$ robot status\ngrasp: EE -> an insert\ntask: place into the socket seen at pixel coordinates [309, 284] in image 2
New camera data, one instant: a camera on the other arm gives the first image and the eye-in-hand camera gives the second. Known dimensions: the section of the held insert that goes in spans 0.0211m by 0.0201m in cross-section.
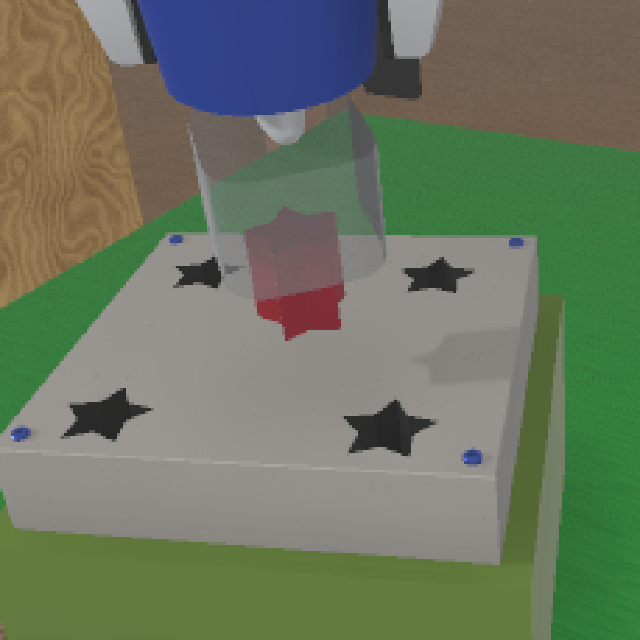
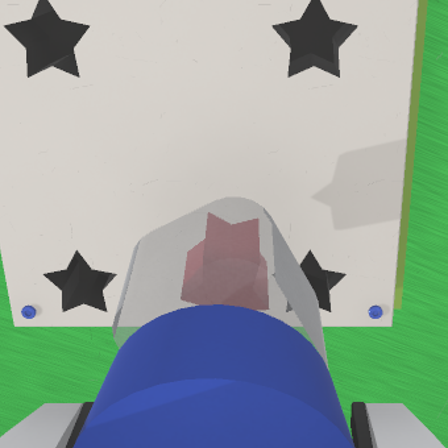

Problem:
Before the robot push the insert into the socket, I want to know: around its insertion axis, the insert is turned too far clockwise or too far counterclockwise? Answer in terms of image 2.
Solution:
Too far counterclockwise
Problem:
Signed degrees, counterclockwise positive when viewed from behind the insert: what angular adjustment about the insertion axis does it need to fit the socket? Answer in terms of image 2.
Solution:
-27
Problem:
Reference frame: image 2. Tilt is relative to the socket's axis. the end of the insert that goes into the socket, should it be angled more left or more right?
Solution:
right
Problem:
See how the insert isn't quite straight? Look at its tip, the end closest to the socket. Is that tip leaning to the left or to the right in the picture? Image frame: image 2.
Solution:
Left
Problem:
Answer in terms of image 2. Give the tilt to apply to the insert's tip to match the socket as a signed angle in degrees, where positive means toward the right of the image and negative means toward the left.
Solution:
+2°
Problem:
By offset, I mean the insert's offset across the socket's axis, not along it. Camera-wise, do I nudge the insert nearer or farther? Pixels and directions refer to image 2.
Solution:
farther
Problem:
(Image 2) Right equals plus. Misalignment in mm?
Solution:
-22.5 mm
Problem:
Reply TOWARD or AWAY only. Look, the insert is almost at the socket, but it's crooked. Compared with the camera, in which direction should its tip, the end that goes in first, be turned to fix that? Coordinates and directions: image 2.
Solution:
AWAY
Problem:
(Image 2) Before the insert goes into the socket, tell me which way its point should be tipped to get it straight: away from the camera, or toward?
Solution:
Away
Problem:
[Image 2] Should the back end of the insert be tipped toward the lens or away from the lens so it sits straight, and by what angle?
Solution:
Toward the lens, 5°
